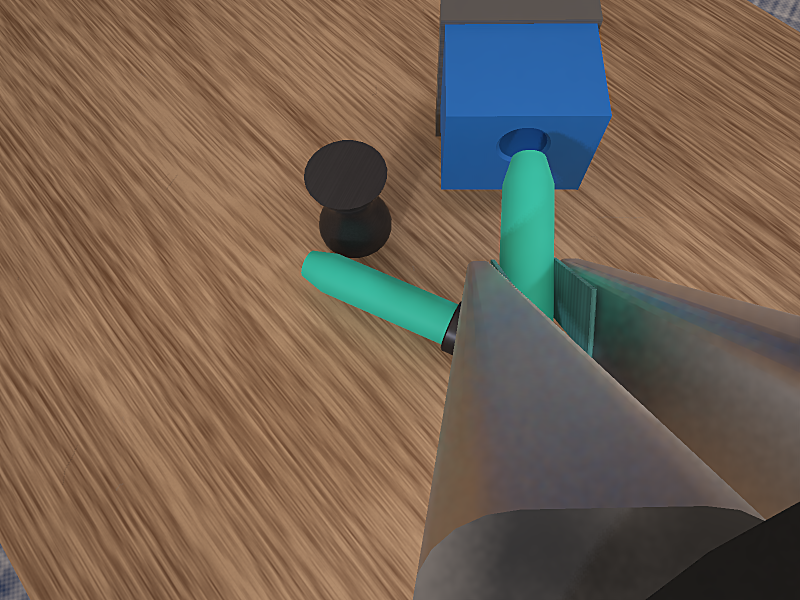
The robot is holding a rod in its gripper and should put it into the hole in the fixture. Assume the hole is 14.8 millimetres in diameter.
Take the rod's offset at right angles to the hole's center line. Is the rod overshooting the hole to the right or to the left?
right
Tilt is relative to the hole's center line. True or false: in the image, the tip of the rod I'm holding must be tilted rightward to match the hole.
False
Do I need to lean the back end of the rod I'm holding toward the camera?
Yes.
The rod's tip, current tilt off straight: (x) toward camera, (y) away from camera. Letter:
x
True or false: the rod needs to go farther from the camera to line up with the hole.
True
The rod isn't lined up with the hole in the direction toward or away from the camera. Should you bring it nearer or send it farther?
Farther
